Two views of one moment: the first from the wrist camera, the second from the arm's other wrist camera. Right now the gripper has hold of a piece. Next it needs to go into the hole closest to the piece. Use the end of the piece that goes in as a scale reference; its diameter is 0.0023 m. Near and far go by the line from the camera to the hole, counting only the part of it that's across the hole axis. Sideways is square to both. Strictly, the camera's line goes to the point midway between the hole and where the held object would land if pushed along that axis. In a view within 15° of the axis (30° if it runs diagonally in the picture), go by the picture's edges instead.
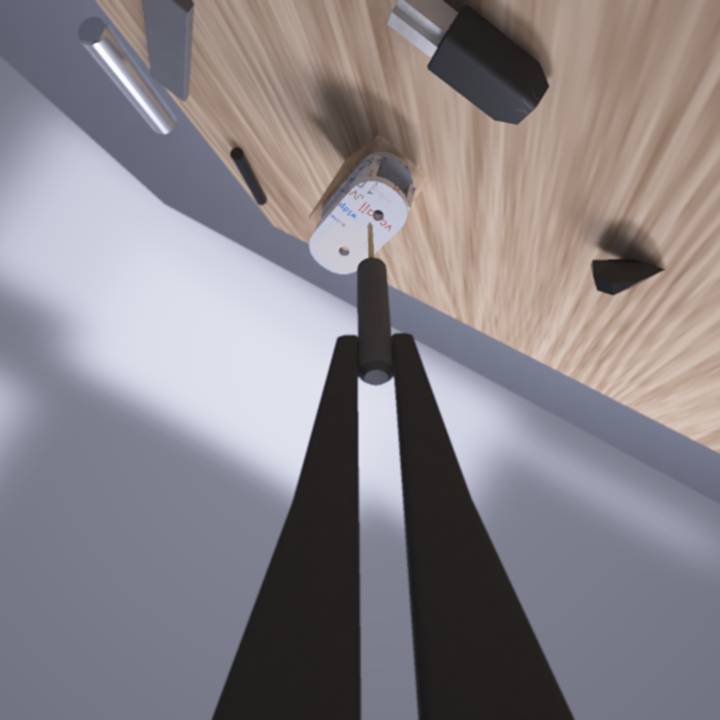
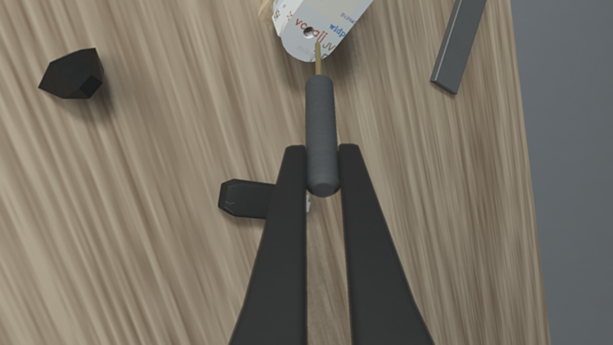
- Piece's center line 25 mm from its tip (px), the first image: [371, 257]
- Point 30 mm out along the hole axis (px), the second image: [324, 70]
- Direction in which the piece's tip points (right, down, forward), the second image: [-0.01, -0.72, 0.69]
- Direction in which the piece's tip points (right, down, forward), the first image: [-0.01, -0.72, 0.69]
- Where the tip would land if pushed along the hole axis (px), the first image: [372, 213]
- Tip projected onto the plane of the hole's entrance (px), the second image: [314, 32]

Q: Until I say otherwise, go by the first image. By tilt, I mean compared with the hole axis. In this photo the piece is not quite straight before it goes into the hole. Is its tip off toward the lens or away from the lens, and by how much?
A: Away from the lens, 4.2°

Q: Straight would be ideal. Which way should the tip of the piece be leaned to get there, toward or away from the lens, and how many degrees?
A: Toward the lens, 4.2°
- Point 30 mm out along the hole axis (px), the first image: [364, 257]
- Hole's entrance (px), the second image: [309, 32]
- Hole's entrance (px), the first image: [378, 215]
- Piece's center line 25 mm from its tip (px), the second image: [318, 74]
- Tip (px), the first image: [369, 221]

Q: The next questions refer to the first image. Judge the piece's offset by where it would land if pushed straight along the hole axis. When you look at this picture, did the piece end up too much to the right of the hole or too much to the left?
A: left

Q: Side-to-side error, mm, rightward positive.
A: -2 mm
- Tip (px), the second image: [317, 40]
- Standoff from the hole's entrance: 6 mm

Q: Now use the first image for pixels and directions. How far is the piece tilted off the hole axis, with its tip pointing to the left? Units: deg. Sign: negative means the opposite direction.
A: 10.9

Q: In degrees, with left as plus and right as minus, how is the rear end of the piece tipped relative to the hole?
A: -10.9°
